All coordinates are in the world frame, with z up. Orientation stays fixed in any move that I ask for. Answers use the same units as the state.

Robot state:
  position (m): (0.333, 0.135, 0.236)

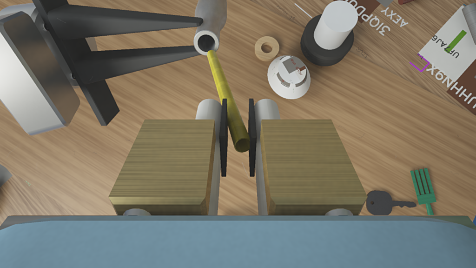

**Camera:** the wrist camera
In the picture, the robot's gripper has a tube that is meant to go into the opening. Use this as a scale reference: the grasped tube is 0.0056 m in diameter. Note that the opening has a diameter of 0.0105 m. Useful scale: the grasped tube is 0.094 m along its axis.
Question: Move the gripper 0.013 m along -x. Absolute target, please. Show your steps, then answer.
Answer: Now at (0.333, 0.135, 0.236)
Move by (-0.013, 0.000, 0.000)
x: 0.333 - 0.013 = 0.320
y: 0.135 + 0.000 = 0.135
z: 0.236 + 0.000 = 0.236
Final answer: (0.320, 0.135, 0.236)
